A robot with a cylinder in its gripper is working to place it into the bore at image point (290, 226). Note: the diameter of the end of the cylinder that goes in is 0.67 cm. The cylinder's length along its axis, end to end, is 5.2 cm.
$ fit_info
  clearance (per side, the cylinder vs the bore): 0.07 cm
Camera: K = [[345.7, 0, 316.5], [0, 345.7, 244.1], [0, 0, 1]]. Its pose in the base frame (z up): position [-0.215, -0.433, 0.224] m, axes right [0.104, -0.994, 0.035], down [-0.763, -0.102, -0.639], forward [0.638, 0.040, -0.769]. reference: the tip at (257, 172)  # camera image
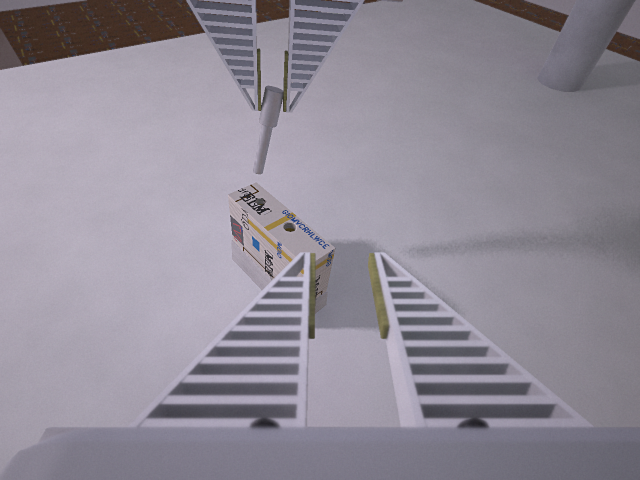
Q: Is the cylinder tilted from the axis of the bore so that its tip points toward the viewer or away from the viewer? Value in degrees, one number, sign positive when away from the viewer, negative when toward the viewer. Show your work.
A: If it were straight, the cylinder would be seen about 55° from end-on
It's seen about 65° from end-on
Its rear end leans 65 - 55 = 10° away from the viewer, so its tip points toward the viewer
Answer: -10
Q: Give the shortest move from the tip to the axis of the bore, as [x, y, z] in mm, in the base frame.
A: [-28.1, -26.3, 0.4]
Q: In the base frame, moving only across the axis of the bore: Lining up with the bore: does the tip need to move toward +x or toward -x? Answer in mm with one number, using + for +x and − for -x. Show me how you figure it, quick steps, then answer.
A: Move to the right ≈ 20.9 mm, along [0.17, -0.98, -0.07]
Move away from the viewer ≈ -32.3 mm, along [0.98, 0.18, -0.06]
x: 20.9 × 0.17 + -32.3 × 0.98 = -28.1 mm
Answer: -28.1
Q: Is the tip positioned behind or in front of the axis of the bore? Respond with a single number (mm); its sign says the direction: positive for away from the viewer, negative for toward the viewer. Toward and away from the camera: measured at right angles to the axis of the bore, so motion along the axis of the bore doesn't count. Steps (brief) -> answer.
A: Tip at (257, 172), bore at (290, 226)
Gap along the axis ≈ 17.2 mm
Pushed straight in, it lands at (258, 193)
Its miss has a component of 32.6 px away from the viewer
Scale that way ≈ 1.01 px/mm
Offset = 32.6 / 1.01 = 32.3 mm
Answer: 32.3
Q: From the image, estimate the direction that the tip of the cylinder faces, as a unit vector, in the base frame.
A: [-0.27, 0.22, -0.94]
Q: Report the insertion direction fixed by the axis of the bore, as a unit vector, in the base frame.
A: [-0.07, 0.06, -1.00]
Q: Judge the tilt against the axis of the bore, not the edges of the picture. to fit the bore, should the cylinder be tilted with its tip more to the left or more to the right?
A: right
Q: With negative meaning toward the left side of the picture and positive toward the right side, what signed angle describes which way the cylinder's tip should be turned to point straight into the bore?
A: +11°
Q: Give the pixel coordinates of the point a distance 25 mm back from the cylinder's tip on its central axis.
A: (265, 135)
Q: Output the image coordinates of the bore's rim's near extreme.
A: (290, 231)
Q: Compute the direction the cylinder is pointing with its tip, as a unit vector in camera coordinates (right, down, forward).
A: [-0.28, 0.78, 0.56]
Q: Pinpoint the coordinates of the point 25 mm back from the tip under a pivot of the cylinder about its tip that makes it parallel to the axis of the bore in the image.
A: (256, 137)
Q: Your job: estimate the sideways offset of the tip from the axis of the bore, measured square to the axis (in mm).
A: 38.5
